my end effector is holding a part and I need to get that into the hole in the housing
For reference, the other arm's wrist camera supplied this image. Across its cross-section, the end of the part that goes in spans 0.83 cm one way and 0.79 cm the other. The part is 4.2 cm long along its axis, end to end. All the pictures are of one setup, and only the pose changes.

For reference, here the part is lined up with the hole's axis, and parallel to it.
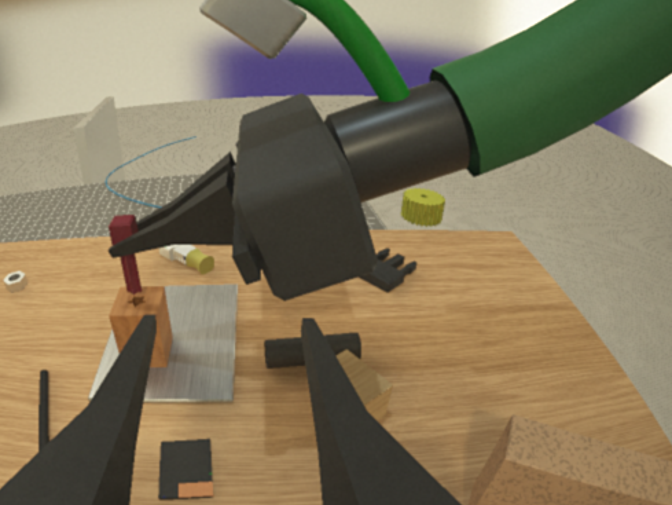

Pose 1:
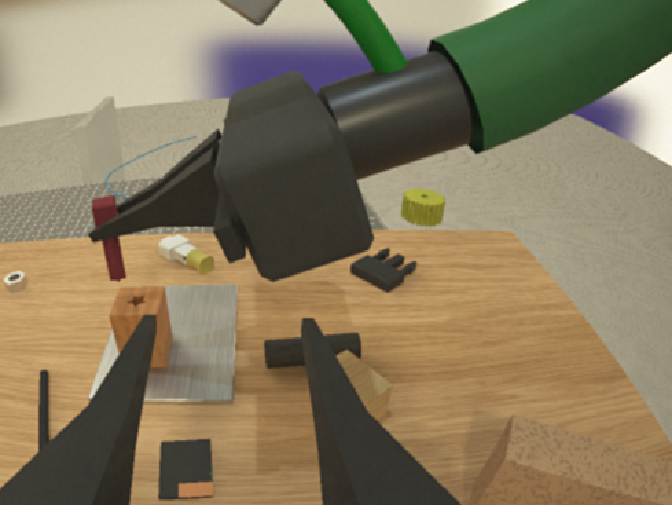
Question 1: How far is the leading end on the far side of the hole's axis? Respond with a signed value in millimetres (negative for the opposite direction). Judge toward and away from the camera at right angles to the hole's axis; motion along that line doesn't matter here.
-6
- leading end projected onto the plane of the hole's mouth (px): (125, 310)
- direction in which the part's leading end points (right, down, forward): [0.03, 0.83, 0.56]

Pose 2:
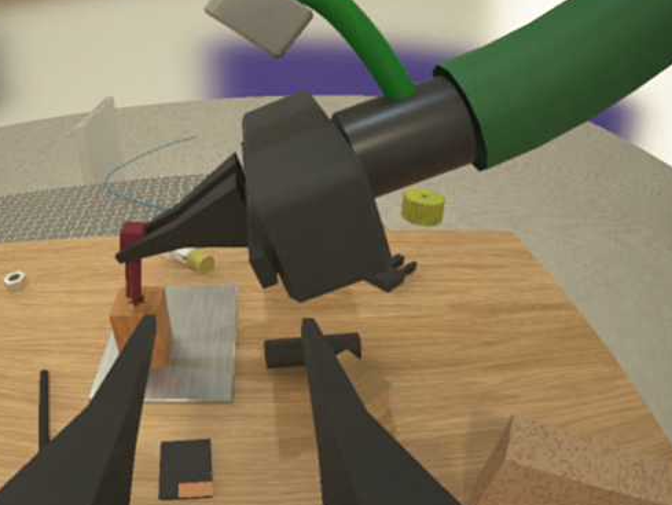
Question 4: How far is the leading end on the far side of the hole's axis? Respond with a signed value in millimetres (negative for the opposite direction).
-3
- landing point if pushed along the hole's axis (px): (135, 303)
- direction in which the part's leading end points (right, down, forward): [-0.12, 0.80, 0.58]

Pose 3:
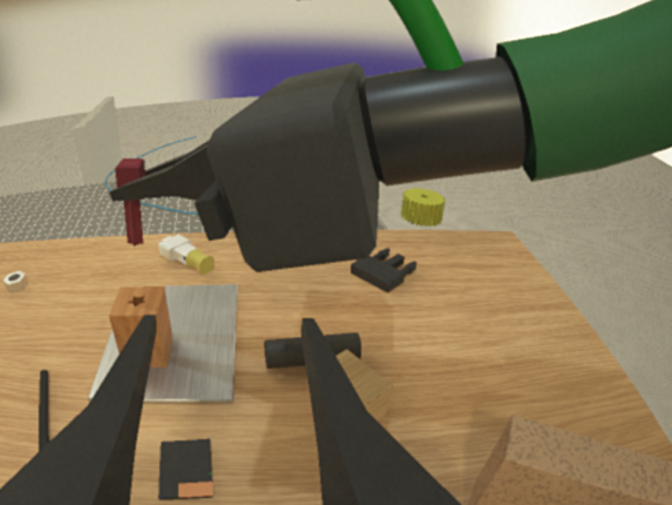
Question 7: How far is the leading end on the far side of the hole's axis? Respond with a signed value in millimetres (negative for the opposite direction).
-2
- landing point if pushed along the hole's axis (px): (146, 300)
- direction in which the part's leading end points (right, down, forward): [-0.04, 0.82, 0.58]

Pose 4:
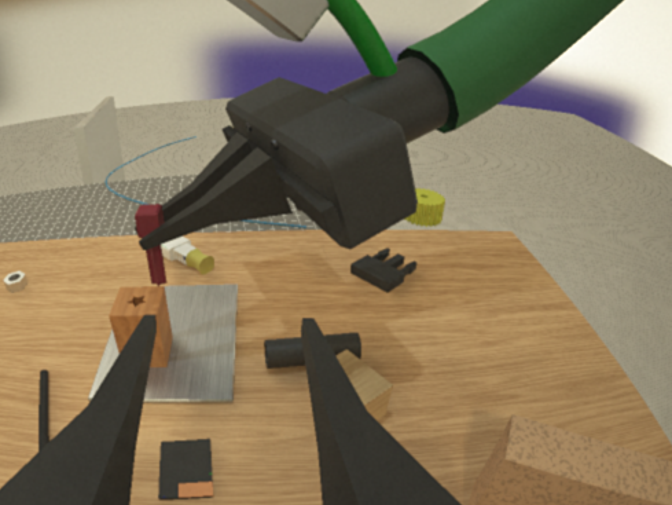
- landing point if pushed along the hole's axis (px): (162, 299)
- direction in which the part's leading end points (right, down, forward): [0.04, 0.82, 0.58]

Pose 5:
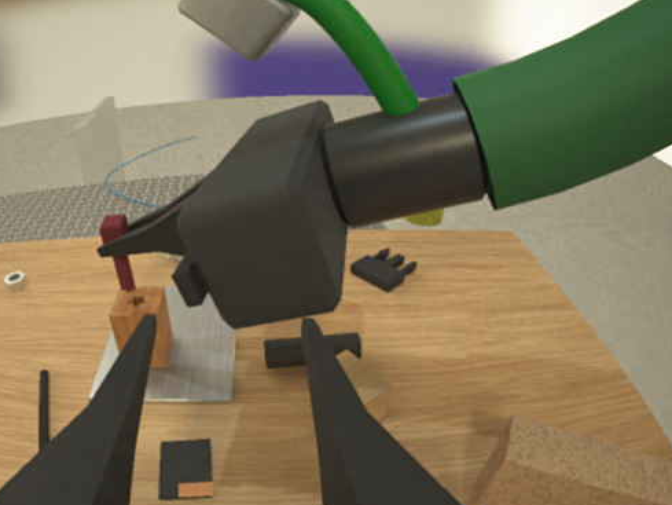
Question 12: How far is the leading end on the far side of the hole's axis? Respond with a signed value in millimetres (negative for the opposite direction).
1
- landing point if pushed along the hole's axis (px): (131, 300)
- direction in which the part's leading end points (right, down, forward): [0.04, 0.76, 0.65]

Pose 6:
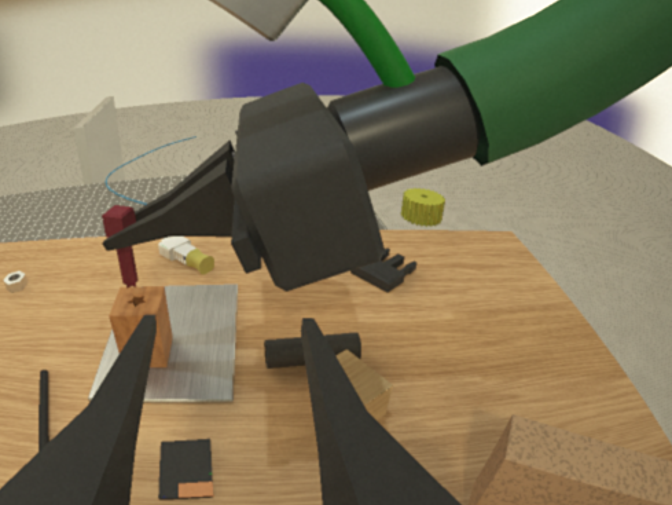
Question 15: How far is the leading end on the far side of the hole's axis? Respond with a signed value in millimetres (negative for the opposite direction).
-4
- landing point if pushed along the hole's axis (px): (135, 305)
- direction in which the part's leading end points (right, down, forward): [0.02, 0.81, 0.59]

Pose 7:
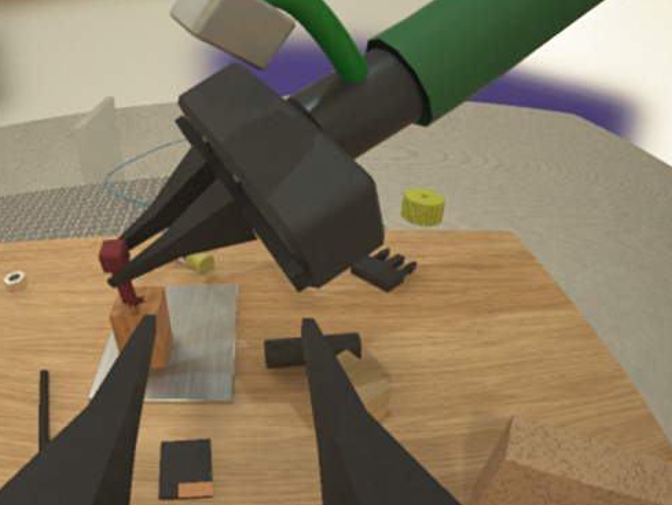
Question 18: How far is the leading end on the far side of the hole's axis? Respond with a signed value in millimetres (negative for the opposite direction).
-3
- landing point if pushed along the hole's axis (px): (131, 304)
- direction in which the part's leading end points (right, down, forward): [0.03, 0.62, 0.79]
